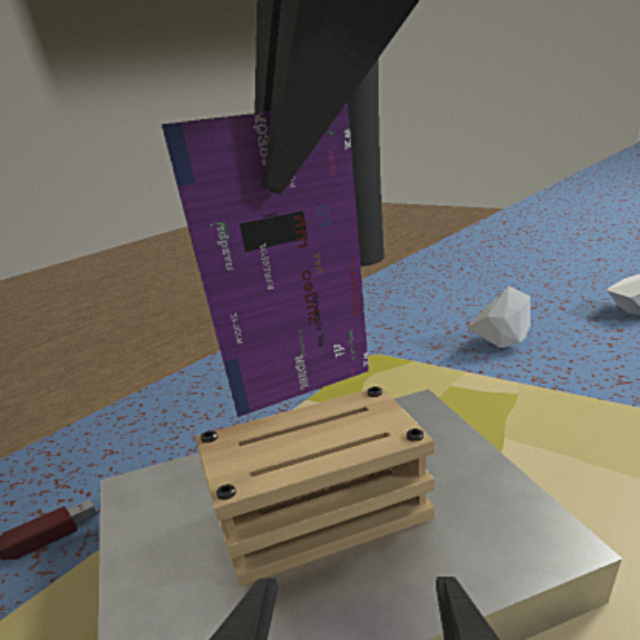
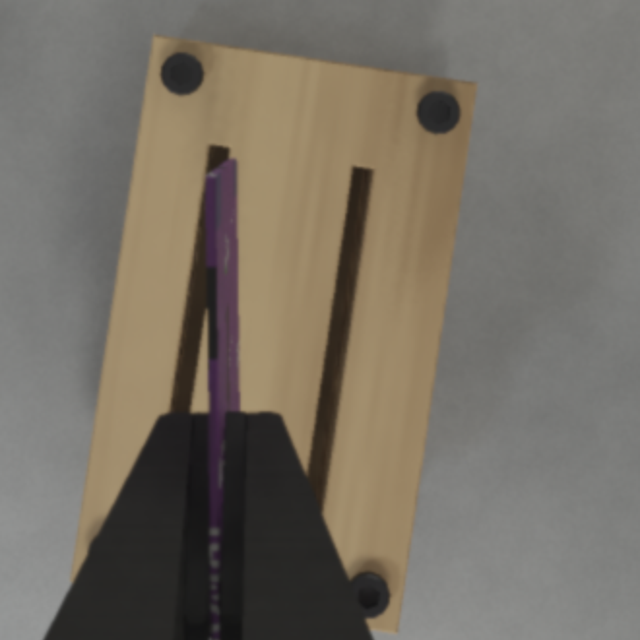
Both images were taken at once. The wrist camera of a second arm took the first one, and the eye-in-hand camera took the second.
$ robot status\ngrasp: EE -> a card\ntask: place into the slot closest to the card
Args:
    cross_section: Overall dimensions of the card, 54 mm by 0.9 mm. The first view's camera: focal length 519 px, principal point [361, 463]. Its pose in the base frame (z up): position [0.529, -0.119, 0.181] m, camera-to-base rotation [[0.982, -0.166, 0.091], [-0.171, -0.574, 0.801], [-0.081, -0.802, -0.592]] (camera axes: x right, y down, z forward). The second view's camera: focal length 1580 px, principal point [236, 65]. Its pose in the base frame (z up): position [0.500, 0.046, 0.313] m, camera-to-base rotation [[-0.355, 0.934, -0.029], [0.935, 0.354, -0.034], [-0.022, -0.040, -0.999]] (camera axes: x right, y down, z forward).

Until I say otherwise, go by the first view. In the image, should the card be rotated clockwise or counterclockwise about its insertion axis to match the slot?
clockwise
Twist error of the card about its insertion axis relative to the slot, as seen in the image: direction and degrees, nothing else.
counterclockwise 9.3°
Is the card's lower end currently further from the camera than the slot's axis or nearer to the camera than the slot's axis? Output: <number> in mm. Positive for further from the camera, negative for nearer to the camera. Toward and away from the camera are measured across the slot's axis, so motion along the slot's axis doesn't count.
7
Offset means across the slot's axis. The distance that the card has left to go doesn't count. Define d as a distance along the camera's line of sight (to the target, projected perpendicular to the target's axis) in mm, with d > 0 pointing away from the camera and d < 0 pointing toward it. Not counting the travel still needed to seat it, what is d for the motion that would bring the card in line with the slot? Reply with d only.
-7
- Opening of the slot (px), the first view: [321, 453]
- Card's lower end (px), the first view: [306, 392]
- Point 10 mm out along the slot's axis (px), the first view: [318, 431]
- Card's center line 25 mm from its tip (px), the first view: [296, 328]
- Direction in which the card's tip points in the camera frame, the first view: [0.08, 0.80, 0.59]
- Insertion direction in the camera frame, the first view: [0.08, 0.80, 0.59]
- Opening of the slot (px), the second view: [192, 326]
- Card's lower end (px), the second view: [236, 350]
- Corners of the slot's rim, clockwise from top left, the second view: [209, 143], [230, 147], [175, 509], [154, 506]
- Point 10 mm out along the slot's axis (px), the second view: [189, 334]
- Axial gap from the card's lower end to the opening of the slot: 23 mm
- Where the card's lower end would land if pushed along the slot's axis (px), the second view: [239, 330]
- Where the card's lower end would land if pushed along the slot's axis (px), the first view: [314, 444]
